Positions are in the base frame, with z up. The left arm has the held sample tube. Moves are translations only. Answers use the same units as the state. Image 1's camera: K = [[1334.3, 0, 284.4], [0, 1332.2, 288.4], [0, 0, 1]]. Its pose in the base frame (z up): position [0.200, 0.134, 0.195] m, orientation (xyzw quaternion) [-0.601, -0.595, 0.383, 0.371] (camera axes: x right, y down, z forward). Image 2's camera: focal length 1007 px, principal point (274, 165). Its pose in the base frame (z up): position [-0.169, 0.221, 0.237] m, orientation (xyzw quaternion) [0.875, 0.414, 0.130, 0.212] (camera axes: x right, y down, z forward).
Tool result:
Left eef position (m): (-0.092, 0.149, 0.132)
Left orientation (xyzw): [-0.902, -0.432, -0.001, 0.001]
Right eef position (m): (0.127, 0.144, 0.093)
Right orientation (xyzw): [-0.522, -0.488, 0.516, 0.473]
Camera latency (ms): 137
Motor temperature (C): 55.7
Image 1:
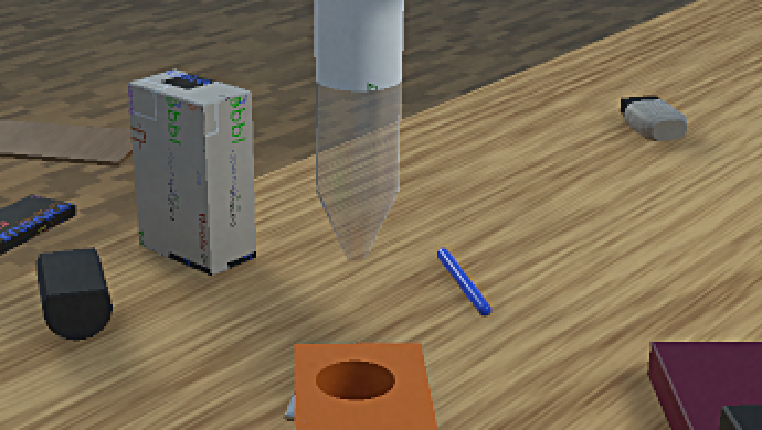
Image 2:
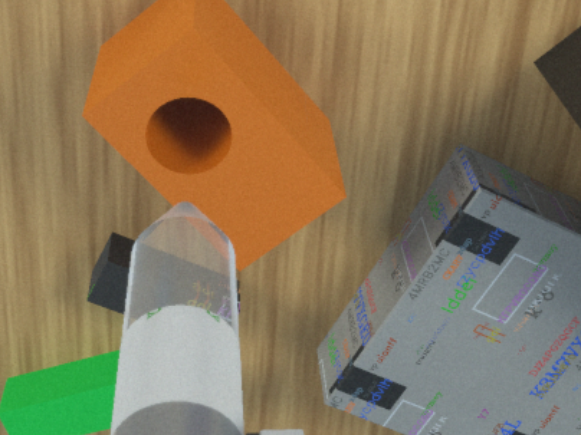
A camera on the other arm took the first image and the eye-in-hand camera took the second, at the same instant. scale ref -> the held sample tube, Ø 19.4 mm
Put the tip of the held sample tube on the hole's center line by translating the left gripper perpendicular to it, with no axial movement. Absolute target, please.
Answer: (-0.092, 0.149, 0.132)
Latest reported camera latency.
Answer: 137 ms
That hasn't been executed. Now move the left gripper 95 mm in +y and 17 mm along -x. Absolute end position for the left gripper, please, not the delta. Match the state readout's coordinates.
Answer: (-0.109, 0.244, 0.132)
